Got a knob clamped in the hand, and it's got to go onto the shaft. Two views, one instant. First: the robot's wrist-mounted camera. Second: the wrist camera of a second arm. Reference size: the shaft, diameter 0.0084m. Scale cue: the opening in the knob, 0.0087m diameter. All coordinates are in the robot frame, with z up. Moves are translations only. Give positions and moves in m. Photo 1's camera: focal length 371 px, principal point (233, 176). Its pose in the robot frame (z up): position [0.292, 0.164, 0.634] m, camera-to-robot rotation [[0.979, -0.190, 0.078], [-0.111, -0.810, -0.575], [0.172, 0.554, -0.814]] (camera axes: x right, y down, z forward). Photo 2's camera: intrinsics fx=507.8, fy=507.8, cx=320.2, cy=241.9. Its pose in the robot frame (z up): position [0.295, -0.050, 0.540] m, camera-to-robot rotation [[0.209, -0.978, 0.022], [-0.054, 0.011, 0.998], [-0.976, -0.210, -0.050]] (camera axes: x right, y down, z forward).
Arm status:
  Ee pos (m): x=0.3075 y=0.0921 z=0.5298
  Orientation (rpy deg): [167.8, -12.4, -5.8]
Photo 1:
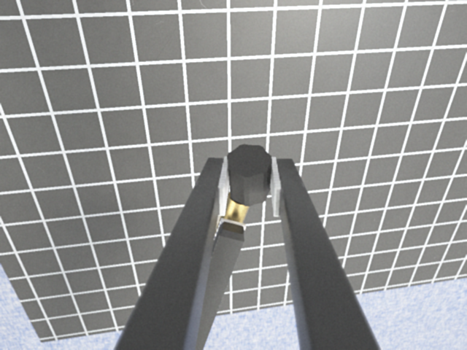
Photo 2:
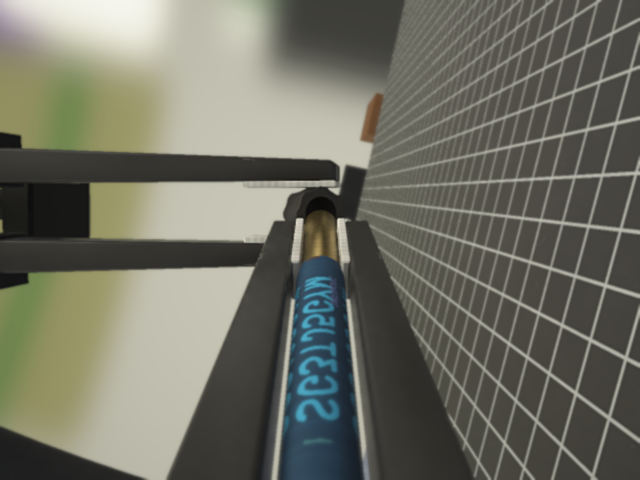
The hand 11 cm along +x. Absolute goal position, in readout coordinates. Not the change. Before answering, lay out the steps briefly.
Now at x=0.3075 y=0.0921 z=0.5298
Move by x=0.1100 y=0.0000 z=0.0000
x: 0.3075 + 0.1100 = 0.4175
y: 0.0921 + 0.0000 = 0.0921
z: 0.5298 + 0.0000 = 0.5298
Final answer: x=0.4175 y=0.0921 z=0.5298
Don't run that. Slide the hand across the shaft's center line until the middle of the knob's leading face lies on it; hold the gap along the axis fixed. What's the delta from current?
x=-0.0020 y=0.0008 z=-0.0003
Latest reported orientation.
[167.8, -12.4, -5.8]
